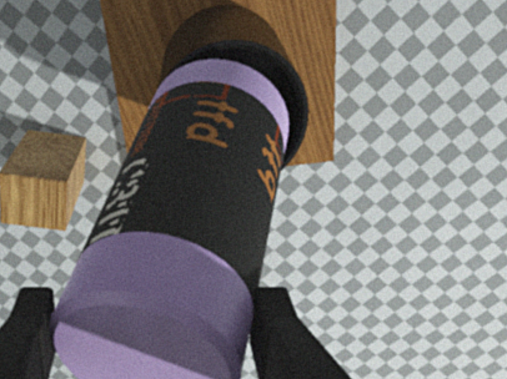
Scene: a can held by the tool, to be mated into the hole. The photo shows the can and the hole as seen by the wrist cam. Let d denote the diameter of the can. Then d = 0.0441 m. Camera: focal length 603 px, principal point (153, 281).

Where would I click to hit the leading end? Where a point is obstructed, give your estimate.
(219, 120)

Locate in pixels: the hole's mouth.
(230, 120)

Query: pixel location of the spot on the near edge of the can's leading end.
(207, 62)

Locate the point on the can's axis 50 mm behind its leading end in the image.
(185, 225)

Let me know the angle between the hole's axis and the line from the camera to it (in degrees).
19°

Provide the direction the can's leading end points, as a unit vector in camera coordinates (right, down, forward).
[0.25, -0.73, 0.63]

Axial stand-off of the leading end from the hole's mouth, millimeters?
8.0 mm

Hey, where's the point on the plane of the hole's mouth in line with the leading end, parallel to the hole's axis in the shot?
(218, 112)

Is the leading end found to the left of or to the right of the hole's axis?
Left

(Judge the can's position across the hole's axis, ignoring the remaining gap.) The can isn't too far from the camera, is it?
No, it isn't.

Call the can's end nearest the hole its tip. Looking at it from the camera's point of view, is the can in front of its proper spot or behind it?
front

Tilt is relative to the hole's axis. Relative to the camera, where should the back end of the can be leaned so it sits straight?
Toward the camera

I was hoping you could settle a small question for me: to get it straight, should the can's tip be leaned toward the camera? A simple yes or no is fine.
No

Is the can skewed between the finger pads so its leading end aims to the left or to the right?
Right

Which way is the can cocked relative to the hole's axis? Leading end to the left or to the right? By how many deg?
Right, 14°

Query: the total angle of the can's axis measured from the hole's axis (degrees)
19°
